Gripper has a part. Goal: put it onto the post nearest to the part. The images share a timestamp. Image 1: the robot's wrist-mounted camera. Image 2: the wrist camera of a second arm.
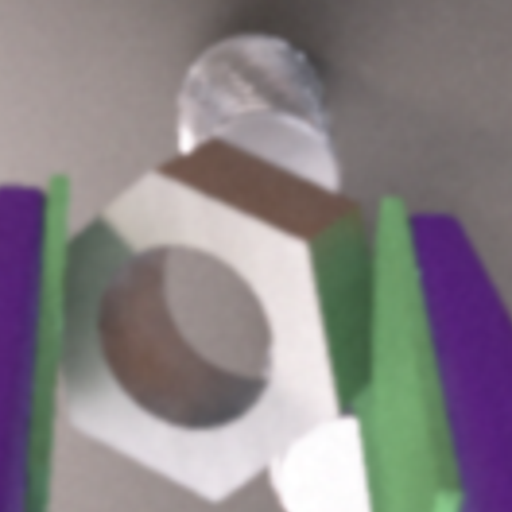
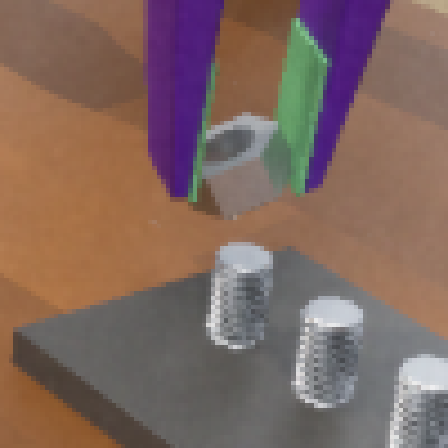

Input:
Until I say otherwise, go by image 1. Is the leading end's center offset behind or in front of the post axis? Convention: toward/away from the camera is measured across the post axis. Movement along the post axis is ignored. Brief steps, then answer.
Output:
Image 1: leading end at (246, 290), post at (263, 185)
Image 2: leading end at (245, 188), post at (244, 256)
Let g be the gap along the axis, d the offset away from image 1's camera, and s the offset to the right in image 1
s ≈ -1.9 mm
In image 1 it looks 5.8 mm out along the axis: 0.4 g + 0.92 d + 0.02 s = 5.8
In image 2 it looks 10.9 mm out along the axis: 0.9 g - 0.36 d + 0.26 s = 10.9
Solving: g = 12.9 mm, d = 0.7 mm
Answer: Behind

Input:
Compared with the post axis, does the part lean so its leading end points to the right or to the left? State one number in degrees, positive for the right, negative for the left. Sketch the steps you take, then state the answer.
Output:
Leading end at (246, 290)
10 mm back along its center line: (172, 346)
If it were straight, that would be at (256, 375)
The difference has a component of 79.5 px to the left
At about 18.95 px/mm, that's 79.5 / 18.95 = 4.2 mm
Its rear end leans asin(4.2 / 10) = 25° that way, so its leading end points to the right
Answer: 25

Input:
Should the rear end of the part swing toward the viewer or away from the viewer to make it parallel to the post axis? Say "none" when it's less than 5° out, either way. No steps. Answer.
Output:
Away

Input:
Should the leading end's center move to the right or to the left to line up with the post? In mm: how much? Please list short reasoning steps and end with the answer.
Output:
Leading end at (246, 290), post at (263, 185)
Gap along the axis ≈ 13.0 mm
Pushed straight on, it lands at (235, 199)
Its miss has a component of 30.0 px to the left
Scale that way ≈ 15.88 px/mm
Offset = 30.0 / 15.88 = 1.9 mm
Answer: Right, 1.9 mm
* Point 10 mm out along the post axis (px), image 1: (274, 253)
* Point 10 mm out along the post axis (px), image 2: (250, 201)
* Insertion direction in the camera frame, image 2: [-0.08, 0.88, 0.47]
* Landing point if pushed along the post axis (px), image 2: (237, 259)
